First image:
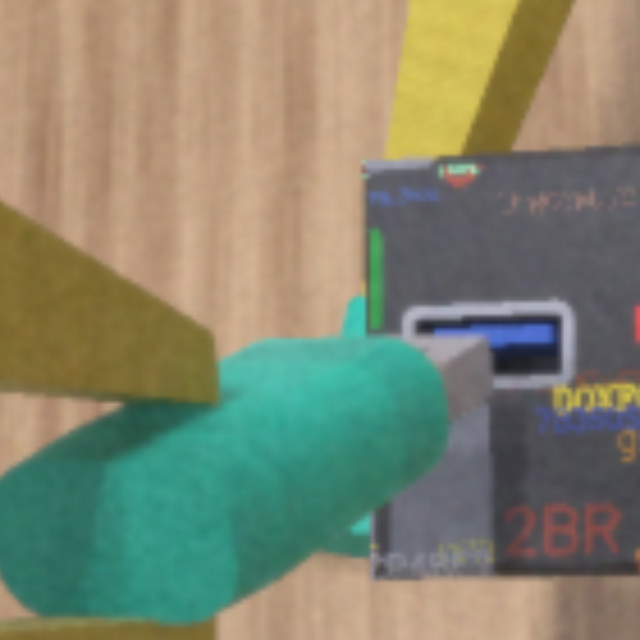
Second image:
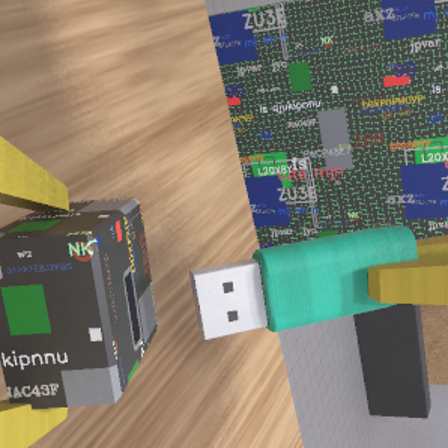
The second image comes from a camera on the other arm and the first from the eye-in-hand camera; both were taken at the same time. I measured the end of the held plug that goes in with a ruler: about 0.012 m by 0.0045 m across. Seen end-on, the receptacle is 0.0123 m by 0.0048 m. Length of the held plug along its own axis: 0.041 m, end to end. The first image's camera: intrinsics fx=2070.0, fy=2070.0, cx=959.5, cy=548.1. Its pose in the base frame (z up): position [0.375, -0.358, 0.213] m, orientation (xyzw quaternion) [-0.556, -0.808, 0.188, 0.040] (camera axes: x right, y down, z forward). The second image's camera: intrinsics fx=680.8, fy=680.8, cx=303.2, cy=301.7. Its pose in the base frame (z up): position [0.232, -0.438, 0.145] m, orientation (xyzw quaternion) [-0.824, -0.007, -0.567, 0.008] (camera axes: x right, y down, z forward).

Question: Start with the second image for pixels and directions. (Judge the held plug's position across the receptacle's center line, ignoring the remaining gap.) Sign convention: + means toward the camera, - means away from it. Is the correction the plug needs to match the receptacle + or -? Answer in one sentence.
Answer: The correction is +.
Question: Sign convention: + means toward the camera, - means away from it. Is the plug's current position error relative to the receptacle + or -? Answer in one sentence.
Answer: The error is -.
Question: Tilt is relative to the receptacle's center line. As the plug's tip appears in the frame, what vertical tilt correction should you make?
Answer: Tip tilted up
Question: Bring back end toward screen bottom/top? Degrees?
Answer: Toward screen bottom, 8°
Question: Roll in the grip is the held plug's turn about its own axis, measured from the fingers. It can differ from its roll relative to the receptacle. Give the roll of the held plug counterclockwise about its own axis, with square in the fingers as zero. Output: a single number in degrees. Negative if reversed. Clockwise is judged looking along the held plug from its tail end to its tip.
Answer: 1
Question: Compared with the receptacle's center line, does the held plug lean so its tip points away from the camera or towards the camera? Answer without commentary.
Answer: towards
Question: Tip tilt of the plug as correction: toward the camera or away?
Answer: As correction, the tip should be tilted 16° away from the camera.
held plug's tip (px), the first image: (413, 365)
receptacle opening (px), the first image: (487, 346)
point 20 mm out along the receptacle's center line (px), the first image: (361, 320)
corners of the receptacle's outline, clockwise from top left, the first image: (413, 318), (562, 312), (563, 374), (414, 380)
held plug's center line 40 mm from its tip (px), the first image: (124, 535)
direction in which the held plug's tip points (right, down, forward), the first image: [0.14, -0.31, 0.94]
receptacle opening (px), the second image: (132, 308)
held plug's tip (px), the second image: (196, 305)
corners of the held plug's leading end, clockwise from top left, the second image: (188, 270), (192, 275), (204, 340), (199, 333)
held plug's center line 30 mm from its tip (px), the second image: (352, 273)
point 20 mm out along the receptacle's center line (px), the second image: (248, 300)
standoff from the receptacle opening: 11 mm
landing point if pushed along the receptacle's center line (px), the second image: (136, 309)
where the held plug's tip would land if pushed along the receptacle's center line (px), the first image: (476, 376)
